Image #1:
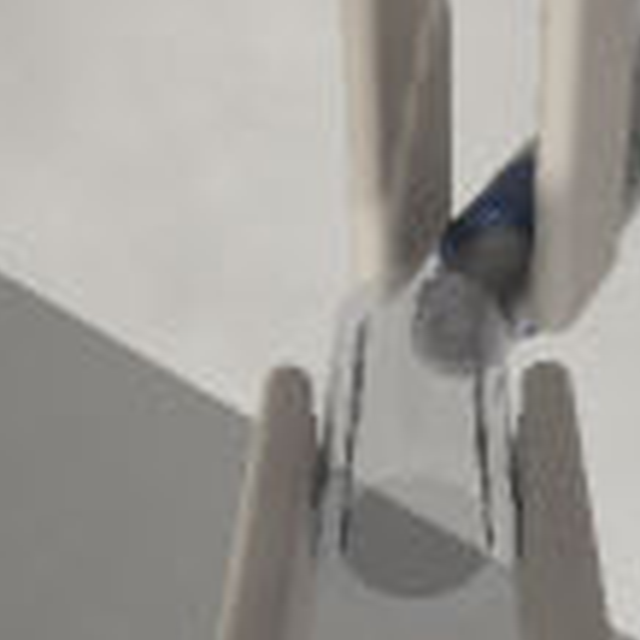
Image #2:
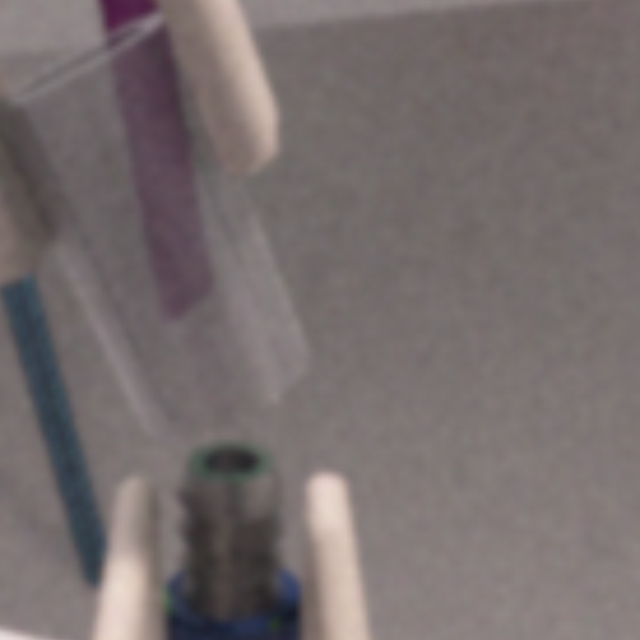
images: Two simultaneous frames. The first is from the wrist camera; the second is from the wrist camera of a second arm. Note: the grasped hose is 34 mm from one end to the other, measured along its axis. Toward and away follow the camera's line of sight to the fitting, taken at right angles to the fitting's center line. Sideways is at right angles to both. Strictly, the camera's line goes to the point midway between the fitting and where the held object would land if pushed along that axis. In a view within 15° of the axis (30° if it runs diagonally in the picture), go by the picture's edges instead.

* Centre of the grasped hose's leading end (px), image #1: (417,346)
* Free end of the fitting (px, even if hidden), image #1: (450,338)
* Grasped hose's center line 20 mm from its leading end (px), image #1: (416,451)
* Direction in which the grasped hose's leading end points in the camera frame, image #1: [0.06, -0.63, 0.77]
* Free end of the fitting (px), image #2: (230,460)
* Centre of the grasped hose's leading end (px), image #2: (225,390)
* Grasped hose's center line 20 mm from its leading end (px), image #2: (144,208)
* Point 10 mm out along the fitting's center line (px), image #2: (229,378)
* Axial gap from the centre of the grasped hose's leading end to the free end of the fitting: 1.05 cm
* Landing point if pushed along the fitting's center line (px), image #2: (226,479)
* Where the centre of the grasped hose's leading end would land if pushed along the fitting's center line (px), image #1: (454,303)
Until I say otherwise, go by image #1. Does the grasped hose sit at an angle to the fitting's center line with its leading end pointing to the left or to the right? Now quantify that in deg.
Left, 18°
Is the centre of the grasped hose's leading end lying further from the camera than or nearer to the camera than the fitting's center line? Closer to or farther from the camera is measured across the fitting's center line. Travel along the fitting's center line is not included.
Nearer
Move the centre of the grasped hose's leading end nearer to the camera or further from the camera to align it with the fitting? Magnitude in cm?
Further, 0.37 cm
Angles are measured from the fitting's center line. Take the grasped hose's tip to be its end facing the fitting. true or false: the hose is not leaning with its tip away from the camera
false
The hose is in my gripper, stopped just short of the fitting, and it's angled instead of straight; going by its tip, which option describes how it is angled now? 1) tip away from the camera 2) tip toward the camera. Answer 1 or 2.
1
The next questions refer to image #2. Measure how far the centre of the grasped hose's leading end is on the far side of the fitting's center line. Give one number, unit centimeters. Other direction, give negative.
-0.43
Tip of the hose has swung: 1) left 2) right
2
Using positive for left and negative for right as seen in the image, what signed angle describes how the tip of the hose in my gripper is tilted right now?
-22°
